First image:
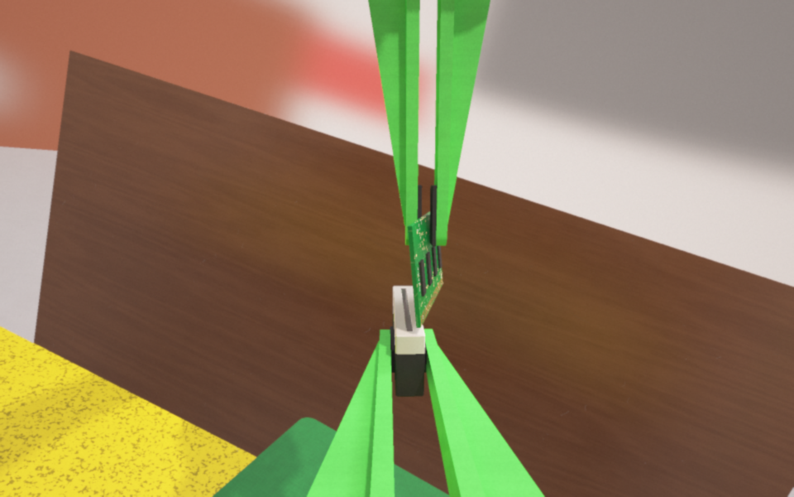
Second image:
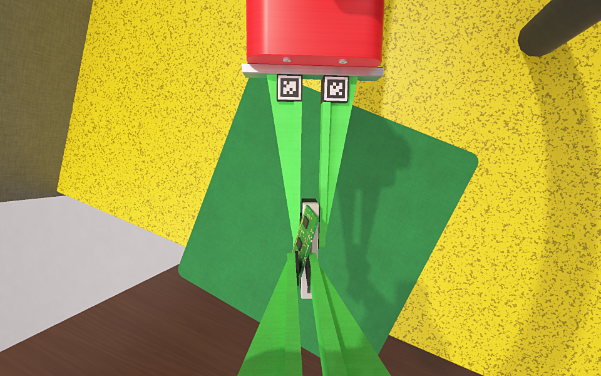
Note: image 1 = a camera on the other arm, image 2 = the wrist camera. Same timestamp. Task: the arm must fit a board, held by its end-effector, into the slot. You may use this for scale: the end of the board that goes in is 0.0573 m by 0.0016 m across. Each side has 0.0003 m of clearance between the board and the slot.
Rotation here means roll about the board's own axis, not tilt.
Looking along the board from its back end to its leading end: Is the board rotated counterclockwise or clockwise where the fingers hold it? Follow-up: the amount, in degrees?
clockwise, 15°
